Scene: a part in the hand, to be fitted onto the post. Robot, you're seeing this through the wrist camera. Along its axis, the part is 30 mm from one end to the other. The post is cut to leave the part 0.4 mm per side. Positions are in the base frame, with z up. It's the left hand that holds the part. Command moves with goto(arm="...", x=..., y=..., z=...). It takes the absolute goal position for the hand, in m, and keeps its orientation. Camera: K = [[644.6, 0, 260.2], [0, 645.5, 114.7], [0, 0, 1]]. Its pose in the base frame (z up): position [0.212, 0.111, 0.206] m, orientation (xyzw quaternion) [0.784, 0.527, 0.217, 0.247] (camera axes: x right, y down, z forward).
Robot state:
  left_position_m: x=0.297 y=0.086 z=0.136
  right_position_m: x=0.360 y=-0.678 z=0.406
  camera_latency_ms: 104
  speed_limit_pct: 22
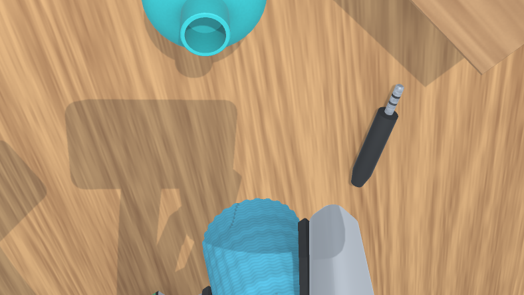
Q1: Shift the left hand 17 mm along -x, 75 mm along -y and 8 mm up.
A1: goto(arm="left", x=0.280, y=0.011, z=0.144)
